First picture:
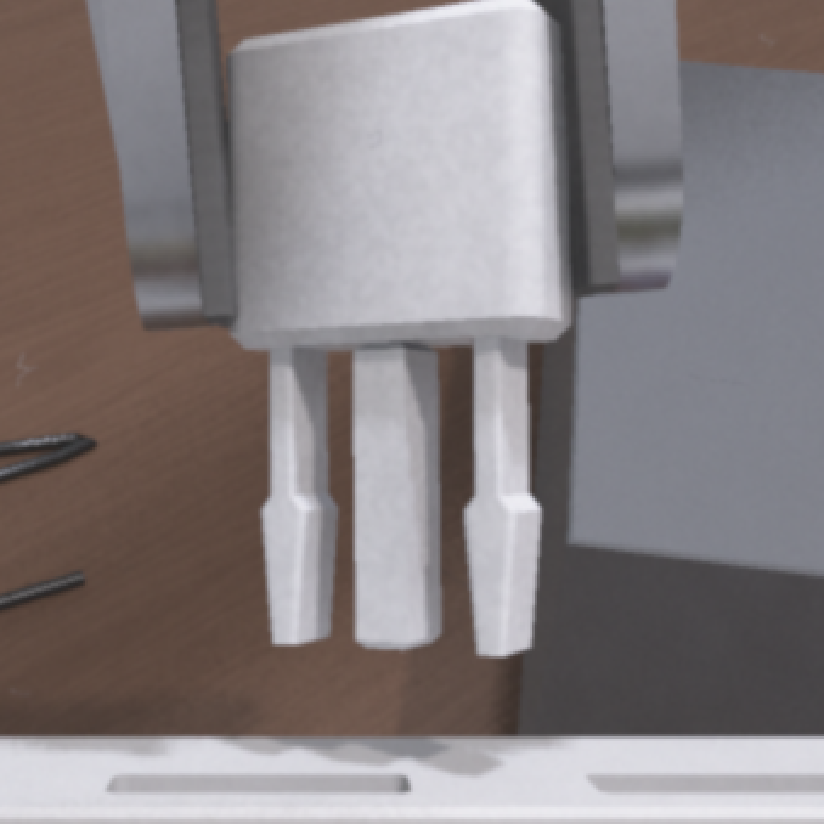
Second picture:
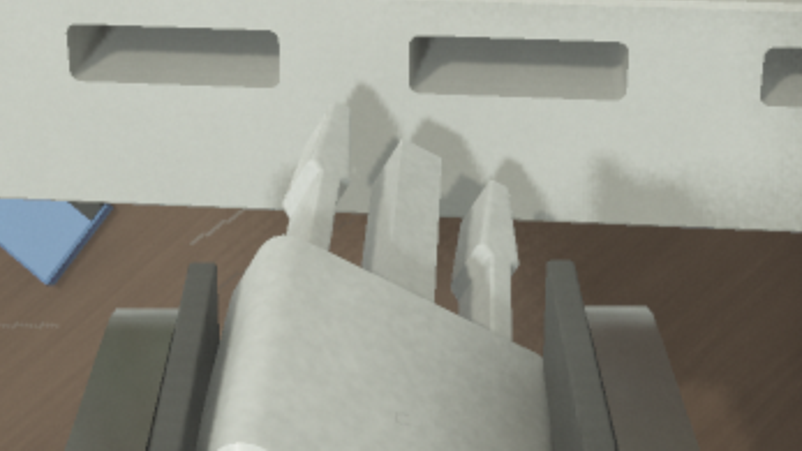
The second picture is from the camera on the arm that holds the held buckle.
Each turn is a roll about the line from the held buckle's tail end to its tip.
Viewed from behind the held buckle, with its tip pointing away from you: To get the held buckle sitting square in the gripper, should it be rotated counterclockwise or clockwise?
Counterclockwise
